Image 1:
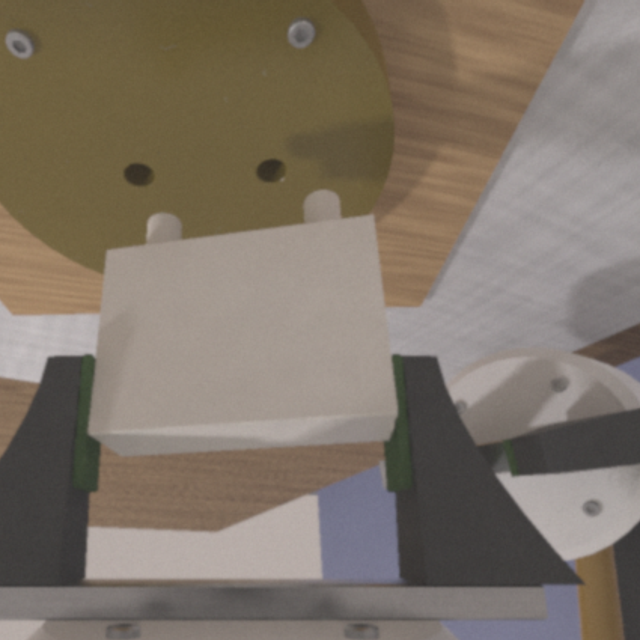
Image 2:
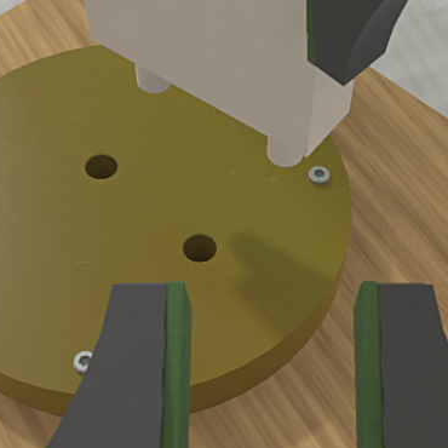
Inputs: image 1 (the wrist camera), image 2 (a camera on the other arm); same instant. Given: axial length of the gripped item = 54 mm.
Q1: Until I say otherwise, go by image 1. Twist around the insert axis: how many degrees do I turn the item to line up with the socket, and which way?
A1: 9°, clockwise
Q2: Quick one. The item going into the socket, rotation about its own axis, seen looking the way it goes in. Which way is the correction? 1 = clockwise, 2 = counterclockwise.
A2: 1
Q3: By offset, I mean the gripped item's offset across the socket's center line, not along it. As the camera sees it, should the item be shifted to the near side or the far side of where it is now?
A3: the far side
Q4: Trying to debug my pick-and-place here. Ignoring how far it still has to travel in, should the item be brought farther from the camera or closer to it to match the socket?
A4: Farther
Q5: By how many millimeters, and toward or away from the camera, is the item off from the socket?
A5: 16 mm toward the camera.
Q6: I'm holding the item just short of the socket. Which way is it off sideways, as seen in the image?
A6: Right.
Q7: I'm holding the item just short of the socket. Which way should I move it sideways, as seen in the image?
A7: Left.
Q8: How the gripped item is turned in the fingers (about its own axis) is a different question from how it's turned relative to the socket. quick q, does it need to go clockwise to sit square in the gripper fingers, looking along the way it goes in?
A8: yes
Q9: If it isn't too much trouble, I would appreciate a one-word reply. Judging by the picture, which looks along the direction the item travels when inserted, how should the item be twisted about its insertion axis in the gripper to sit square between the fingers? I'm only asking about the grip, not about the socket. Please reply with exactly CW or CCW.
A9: CW
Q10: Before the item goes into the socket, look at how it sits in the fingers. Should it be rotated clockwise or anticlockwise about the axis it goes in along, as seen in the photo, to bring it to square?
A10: It should be rotated clockwise.
